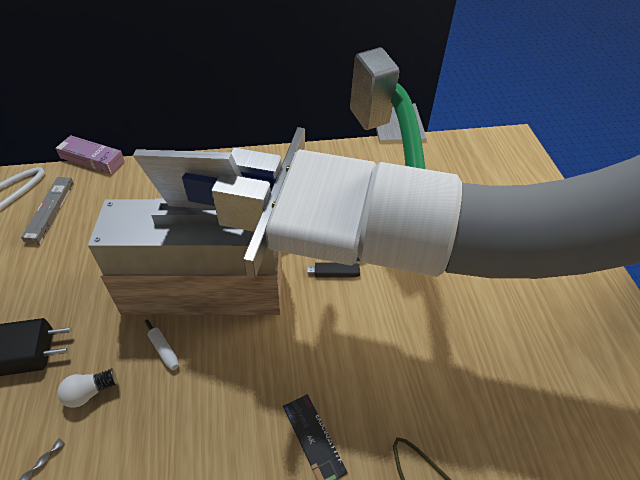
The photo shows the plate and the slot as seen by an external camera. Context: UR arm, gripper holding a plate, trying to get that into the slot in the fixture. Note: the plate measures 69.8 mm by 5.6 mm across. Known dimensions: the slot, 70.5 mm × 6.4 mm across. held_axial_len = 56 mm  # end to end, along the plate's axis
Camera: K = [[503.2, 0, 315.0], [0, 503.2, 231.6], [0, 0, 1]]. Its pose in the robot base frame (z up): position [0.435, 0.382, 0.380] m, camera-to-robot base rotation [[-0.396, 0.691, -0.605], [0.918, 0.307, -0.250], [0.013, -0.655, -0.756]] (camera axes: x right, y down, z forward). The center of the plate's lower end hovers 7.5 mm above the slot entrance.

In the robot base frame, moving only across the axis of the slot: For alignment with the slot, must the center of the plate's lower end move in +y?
no
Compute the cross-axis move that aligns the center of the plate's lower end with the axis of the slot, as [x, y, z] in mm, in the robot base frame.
[-3.6, -7.8, 0.0]
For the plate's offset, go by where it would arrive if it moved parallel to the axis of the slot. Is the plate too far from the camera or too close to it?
Too close to the camera, by 7.8 mm.
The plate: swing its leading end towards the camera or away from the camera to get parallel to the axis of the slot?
towards
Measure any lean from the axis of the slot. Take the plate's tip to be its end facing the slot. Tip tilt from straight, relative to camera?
3° away from the camera.
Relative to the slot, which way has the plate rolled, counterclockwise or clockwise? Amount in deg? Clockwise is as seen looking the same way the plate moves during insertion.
14° clockwise
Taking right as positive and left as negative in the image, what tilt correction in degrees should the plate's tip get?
-13°
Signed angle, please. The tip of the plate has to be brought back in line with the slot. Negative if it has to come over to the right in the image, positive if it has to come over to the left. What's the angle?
13°
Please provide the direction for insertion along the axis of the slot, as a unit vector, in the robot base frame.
[0.00, 0.00, -1.00]
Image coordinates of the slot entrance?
(206, 206)
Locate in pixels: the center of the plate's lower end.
(211, 206)
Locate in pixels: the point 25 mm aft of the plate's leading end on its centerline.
(198, 184)
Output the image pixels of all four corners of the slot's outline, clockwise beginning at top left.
(160, 203), (253, 203), (253, 210), (158, 209)
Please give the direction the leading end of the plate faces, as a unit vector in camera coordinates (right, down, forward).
[0.19, 0.56, 0.81]
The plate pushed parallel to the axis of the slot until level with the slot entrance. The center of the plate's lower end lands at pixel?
(213, 213)
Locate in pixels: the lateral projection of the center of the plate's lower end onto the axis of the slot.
(205, 199)
